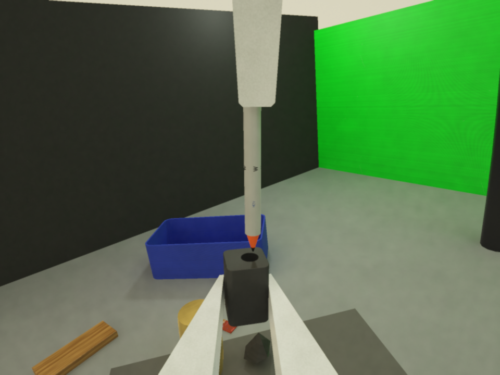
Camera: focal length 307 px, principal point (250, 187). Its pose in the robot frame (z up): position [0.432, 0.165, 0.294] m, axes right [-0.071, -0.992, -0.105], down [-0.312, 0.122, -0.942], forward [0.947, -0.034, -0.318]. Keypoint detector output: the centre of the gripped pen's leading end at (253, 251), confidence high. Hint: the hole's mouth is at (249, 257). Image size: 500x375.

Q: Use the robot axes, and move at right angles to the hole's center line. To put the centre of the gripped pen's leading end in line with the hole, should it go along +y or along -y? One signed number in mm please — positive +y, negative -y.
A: 2.0
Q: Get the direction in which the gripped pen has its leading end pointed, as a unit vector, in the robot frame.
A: [-0.03, 0.10, -0.99]
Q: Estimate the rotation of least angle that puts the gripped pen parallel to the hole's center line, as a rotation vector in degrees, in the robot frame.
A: [0, 0, 0]
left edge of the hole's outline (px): (240, 257)
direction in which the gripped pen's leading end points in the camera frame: [0.01, 0.96, 0.29]
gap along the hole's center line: 2.4 mm
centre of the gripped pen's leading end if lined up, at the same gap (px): (249, 253)
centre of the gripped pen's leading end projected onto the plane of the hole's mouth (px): (253, 255)
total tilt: 0.1 degrees
